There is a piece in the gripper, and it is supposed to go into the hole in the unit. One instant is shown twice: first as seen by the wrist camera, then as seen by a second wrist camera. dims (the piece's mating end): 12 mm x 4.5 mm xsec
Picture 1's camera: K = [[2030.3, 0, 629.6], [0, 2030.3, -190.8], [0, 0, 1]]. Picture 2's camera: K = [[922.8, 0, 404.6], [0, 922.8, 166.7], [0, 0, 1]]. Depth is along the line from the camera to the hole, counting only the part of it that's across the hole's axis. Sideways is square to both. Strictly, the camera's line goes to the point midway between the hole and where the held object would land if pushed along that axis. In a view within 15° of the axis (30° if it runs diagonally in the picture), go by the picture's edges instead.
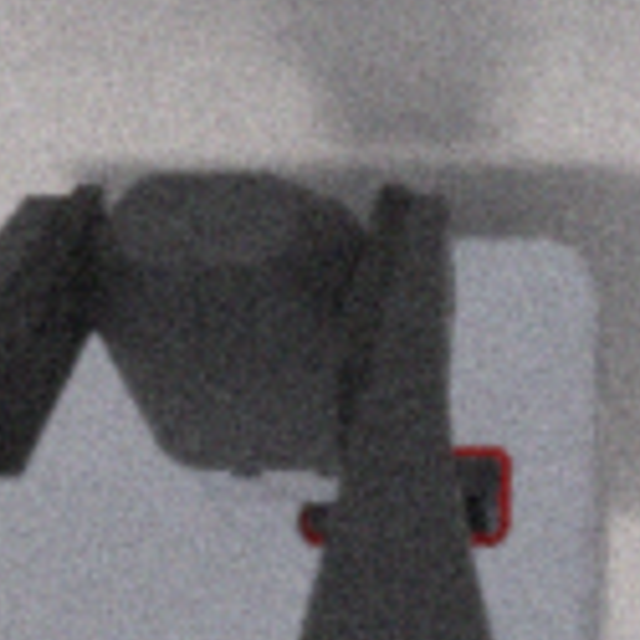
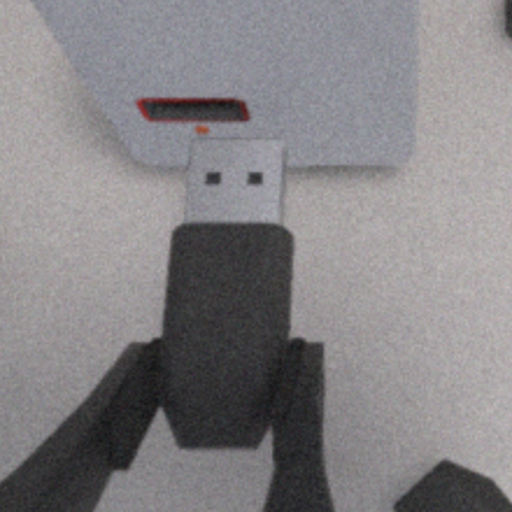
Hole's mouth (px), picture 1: (406, 495)
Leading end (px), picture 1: (303, 469)
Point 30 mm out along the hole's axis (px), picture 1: (355, 340)
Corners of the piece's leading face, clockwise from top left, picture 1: (216, 435), (396, 435), (391, 503), (207, 503)
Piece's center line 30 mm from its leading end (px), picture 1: (231, 282)
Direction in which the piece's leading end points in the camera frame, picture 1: [0.00, 0.60, 0.80]
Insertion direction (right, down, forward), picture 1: [0.00, 0.57, 0.82]
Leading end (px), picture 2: (240, 144)
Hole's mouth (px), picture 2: (194, 110)
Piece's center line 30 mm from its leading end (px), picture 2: (223, 377)
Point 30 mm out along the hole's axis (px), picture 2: (171, 334)
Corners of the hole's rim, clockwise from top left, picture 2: (140, 101), (239, 101), (245, 119), (150, 119)
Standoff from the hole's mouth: 4.8 mm
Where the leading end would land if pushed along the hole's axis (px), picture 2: (242, 111)
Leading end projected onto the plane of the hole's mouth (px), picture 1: (312, 490)
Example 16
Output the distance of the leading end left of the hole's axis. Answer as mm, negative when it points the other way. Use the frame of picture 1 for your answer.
5.6
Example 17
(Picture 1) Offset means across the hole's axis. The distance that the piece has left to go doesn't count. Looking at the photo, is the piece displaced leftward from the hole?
Yes
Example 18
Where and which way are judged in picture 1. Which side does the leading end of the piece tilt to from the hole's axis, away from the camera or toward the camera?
Toward
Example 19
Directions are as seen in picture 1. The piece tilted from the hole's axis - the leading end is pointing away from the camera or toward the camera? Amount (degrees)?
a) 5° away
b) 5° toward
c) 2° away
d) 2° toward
d
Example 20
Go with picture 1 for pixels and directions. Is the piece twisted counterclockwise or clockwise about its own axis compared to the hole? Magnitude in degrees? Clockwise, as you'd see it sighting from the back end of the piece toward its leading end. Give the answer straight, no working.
0°
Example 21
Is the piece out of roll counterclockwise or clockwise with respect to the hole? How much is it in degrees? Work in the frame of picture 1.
0°
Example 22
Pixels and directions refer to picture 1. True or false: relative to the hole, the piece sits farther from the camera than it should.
True
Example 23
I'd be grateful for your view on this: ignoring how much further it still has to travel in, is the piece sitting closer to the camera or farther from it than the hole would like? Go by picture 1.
farther
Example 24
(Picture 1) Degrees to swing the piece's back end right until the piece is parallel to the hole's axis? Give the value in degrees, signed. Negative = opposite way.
-1
